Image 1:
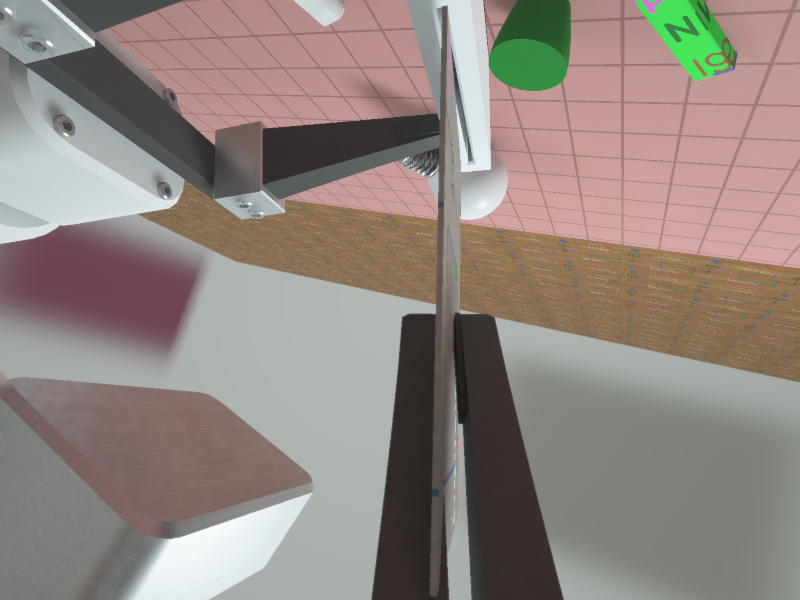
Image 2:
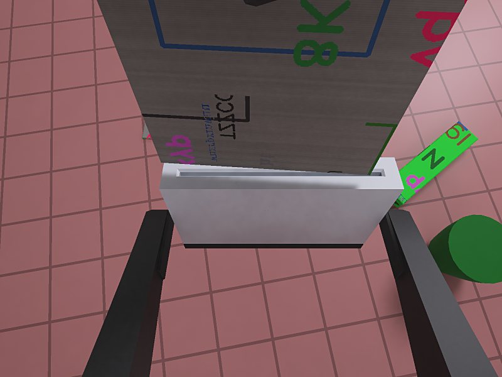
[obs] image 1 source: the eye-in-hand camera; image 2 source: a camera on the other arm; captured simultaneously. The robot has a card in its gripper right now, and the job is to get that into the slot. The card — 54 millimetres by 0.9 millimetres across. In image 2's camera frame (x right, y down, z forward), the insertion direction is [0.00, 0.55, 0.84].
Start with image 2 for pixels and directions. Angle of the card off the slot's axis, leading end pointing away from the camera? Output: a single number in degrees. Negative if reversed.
1
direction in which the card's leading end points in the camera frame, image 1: [0.04, -0.97, 0.22]

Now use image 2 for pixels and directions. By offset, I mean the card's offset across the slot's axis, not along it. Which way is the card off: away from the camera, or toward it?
toward

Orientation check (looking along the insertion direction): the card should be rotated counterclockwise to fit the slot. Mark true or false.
True

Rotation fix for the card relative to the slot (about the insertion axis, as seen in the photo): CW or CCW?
CCW
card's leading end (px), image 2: [264, 167]
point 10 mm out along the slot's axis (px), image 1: [459, 145]

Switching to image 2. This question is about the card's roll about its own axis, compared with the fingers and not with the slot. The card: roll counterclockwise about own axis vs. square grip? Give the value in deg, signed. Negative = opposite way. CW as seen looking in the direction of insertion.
8
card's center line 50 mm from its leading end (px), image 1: [450, 339]
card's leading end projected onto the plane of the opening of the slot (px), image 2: [263, 174]
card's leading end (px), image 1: [454, 104]
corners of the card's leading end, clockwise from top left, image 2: [167, 160], [363, 172], [364, 175], [166, 163]
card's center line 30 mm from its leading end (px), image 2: [270, 70]
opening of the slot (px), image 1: [459, 104]
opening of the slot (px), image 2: [280, 172]
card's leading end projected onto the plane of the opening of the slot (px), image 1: [453, 92]
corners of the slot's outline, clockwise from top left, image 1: [437, 15], [445, 14], [472, 161], [467, 162]

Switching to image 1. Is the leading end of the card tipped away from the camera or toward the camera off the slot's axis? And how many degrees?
0 deg

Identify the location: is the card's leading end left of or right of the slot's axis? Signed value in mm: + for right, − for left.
-1
